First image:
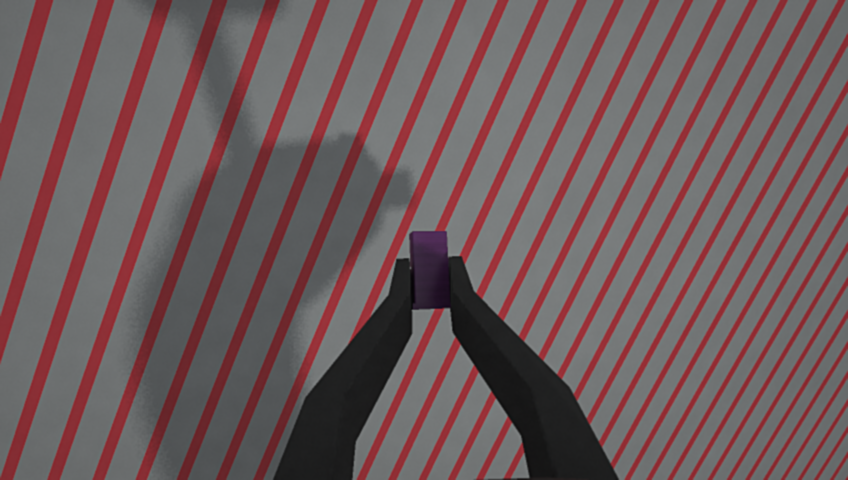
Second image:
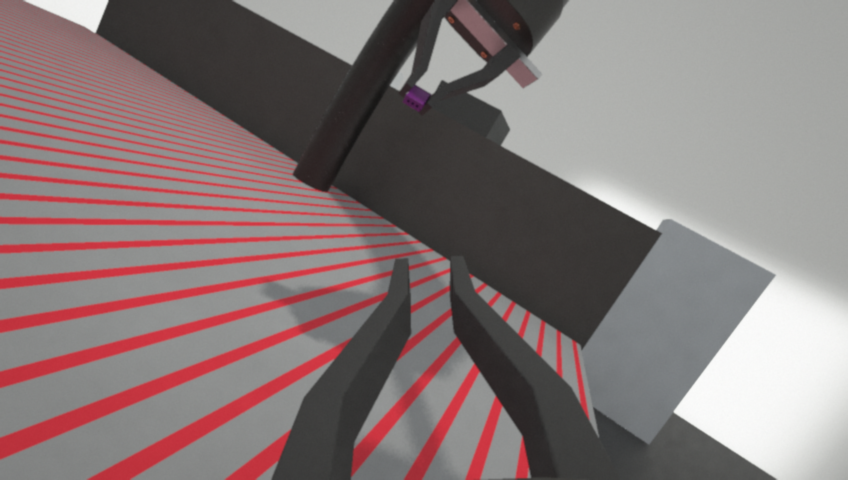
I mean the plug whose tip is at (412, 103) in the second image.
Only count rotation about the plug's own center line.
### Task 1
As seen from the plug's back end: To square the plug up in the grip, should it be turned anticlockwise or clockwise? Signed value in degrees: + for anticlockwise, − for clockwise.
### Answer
15

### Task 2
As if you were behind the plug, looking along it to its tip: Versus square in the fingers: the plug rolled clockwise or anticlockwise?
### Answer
Clockwise
